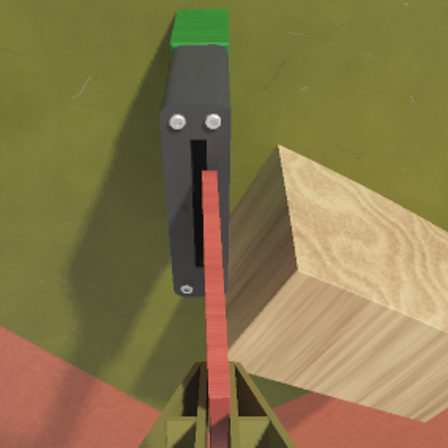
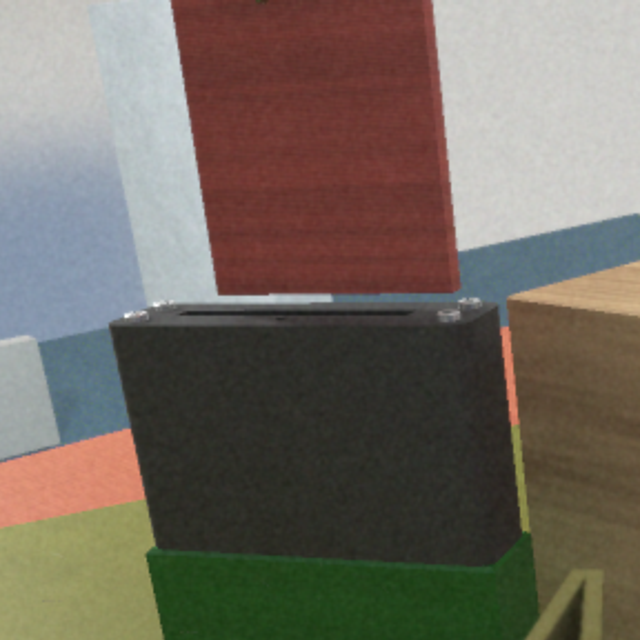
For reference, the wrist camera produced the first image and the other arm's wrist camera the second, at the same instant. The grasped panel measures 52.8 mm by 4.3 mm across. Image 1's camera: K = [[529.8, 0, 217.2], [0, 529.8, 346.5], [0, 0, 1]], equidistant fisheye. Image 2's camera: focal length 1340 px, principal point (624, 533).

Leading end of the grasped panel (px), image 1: (210, 236)
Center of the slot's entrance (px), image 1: (200, 209)
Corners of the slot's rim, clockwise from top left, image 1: (190, 139), (206, 139), (208, 267), (195, 267)
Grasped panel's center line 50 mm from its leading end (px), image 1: (215, 358)
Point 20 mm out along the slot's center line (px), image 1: (198, 250)
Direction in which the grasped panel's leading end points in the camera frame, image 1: [-0.04, -0.80, 0.60]
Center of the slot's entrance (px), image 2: (293, 312)
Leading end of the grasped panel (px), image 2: (337, 292)
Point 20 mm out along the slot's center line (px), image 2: (277, 213)
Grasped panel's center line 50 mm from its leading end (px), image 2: (302, 29)
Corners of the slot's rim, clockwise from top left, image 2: (173, 316), (187, 310), (417, 309), (407, 315)
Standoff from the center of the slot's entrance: 3 mm
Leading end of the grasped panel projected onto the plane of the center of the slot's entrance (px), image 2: (339, 309)
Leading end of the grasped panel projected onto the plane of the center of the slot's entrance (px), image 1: (210, 229)
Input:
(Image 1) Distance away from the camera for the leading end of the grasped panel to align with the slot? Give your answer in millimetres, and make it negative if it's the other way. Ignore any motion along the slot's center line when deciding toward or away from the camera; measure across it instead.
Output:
-9
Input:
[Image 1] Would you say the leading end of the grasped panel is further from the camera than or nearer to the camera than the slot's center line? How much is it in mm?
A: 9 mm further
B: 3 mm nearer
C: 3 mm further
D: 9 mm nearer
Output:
A
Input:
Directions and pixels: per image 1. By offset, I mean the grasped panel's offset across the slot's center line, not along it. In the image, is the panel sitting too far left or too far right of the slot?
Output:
Right
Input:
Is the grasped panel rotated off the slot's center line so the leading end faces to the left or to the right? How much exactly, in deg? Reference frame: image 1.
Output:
Left, 2 deg
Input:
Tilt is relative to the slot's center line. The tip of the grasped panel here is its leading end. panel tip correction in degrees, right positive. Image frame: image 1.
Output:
2
